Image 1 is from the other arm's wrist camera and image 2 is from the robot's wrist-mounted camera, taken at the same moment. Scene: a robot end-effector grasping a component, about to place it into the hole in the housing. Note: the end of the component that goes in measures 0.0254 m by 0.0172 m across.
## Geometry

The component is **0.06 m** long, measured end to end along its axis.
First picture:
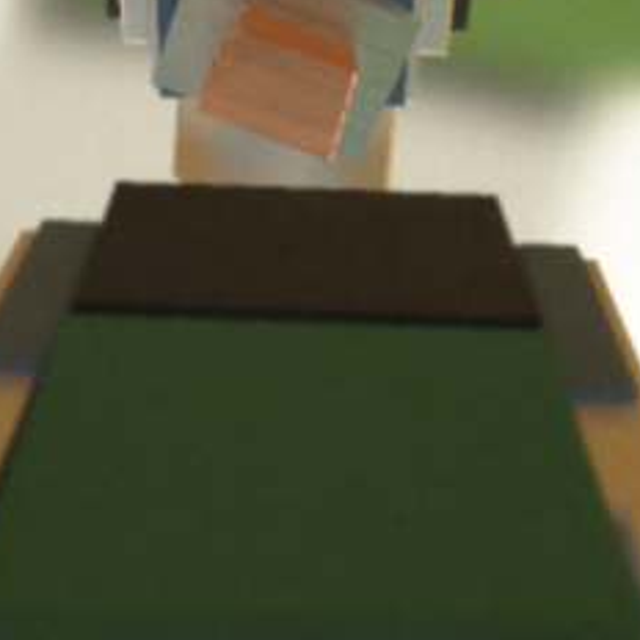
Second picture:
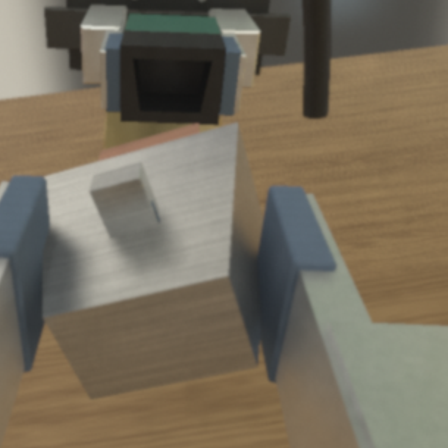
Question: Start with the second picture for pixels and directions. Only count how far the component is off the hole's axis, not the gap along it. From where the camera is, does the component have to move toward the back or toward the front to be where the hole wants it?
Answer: back
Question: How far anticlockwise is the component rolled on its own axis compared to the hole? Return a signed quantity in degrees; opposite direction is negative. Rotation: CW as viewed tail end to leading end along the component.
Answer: 20
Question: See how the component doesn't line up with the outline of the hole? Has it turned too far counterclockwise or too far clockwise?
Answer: counterclockwise
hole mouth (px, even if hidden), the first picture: (301, 309)
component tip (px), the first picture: (282, 96)
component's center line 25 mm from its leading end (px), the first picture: (285, 46)
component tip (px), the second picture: (159, 164)
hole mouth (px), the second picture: (171, 86)
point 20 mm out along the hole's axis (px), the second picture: (171, 106)
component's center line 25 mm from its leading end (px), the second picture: (157, 218)
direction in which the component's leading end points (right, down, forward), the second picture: [0.03, -0.51, 0.86]
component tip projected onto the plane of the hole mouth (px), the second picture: (162, 77)
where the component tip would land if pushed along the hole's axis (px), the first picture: (269, 334)
